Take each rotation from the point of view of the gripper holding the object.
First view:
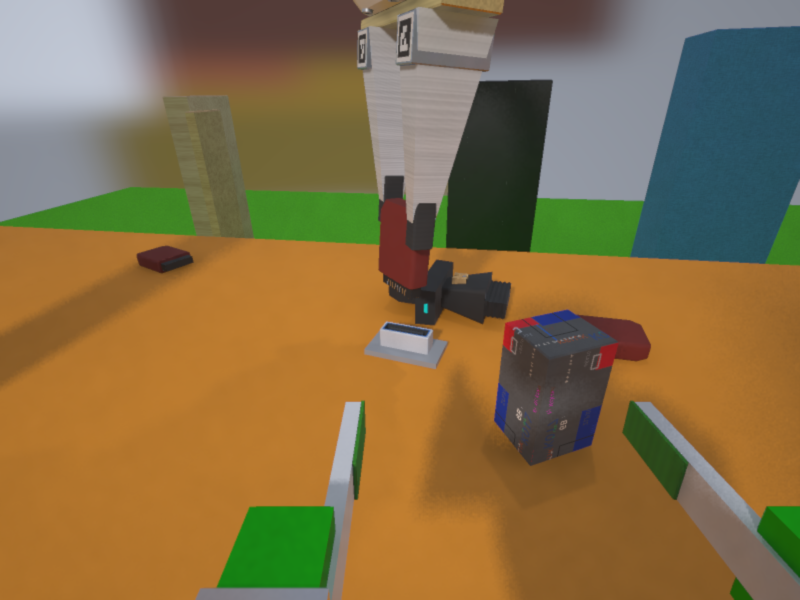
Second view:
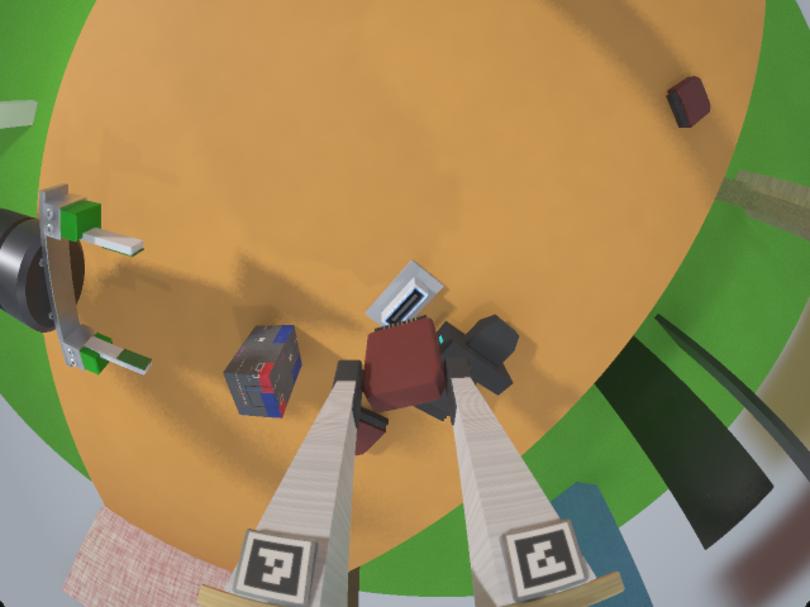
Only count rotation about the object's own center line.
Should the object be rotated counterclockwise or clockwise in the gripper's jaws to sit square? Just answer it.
clockwise
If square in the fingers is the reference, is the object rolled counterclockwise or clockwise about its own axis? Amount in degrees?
counterclockwise, 16°
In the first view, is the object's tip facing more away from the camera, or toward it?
away
